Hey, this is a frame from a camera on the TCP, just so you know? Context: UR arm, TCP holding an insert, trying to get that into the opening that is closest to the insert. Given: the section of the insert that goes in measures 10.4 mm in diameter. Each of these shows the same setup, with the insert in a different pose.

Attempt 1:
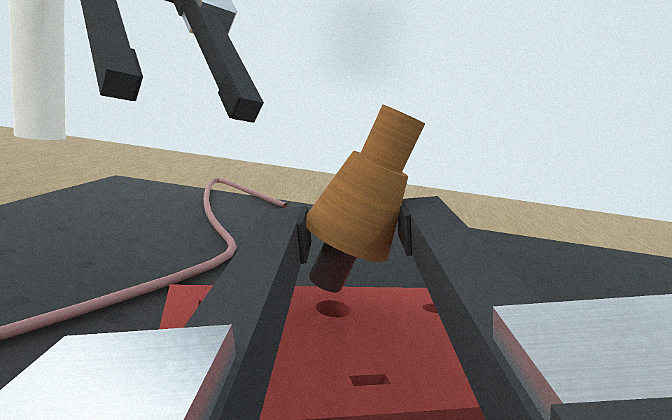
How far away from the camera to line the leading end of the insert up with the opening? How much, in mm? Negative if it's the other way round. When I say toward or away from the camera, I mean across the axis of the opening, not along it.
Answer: 1.1

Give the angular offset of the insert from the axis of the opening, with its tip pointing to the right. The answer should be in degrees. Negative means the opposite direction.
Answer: -16.5

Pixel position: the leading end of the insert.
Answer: [324, 282]

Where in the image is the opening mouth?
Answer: [333, 308]

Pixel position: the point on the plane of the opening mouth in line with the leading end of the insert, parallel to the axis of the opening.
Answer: [321, 308]

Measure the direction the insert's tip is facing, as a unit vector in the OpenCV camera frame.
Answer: [-0.40, 0.89, 0.22]

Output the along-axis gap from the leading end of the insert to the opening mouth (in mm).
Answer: 8.3

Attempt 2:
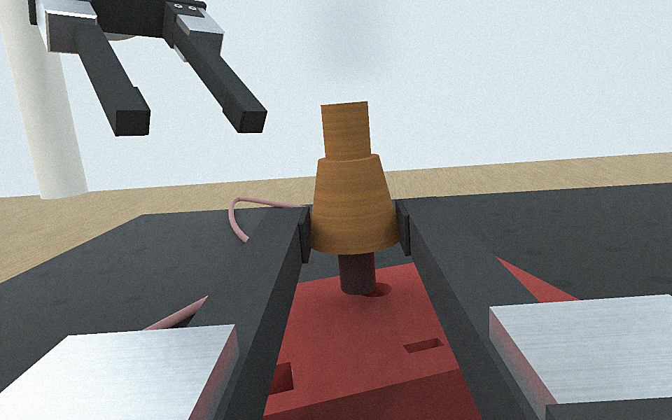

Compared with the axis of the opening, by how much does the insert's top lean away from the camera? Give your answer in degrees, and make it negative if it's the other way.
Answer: 0.0

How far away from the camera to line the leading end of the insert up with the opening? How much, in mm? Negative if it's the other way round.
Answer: 5.6

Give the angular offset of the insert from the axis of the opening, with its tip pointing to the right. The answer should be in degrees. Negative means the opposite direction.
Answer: 0.0

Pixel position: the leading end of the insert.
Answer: [358, 287]

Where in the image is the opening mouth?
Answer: [374, 289]

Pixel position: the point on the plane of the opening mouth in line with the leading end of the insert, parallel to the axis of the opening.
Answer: [359, 298]

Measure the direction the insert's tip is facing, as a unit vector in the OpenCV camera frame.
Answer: [0.08, 0.97, 0.24]

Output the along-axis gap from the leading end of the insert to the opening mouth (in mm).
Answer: 3.3
